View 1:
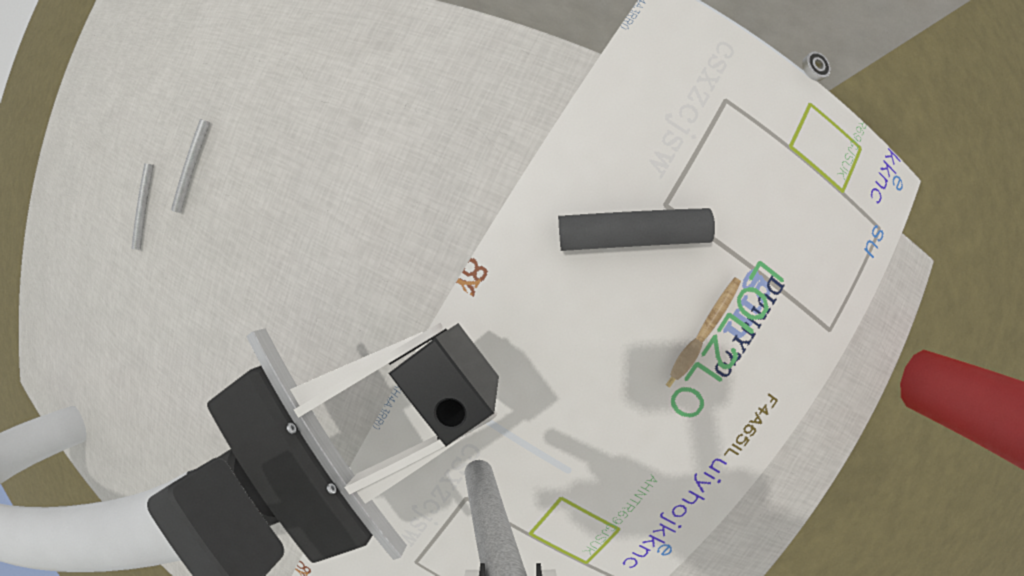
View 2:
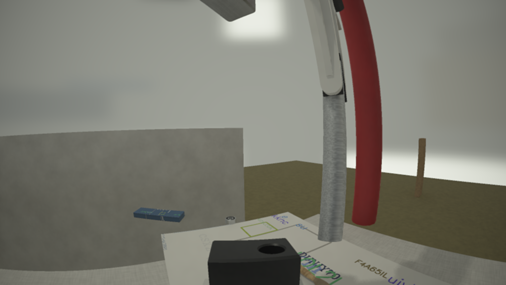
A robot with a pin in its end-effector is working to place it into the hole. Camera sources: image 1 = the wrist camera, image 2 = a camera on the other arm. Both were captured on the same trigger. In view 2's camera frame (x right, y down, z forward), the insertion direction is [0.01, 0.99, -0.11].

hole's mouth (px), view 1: (450,413)
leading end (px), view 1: (478,472)
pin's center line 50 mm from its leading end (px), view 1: (497,547)
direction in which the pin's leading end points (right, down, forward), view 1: [-0.17, -0.01, 0.99]
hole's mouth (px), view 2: (271,248)
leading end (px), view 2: (329,239)
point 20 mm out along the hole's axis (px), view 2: (271,202)
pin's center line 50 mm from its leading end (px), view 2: (334,124)
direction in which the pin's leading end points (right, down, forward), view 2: [-0.09, 0.97, -0.23]
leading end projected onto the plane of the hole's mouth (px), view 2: (329,246)
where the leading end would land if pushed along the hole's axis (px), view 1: (479,469)
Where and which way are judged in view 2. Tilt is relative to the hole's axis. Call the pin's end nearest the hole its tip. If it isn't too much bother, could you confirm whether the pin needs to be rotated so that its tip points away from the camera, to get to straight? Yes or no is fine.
Yes
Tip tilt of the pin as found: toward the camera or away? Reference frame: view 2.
As found, the tip is tilted 9° toward the camera.
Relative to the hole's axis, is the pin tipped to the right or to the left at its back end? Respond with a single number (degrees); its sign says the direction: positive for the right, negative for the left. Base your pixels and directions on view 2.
4
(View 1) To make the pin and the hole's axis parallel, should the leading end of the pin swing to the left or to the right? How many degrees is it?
right, 9 deg
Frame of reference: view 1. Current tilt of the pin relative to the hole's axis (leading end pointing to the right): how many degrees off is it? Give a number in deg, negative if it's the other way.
-9
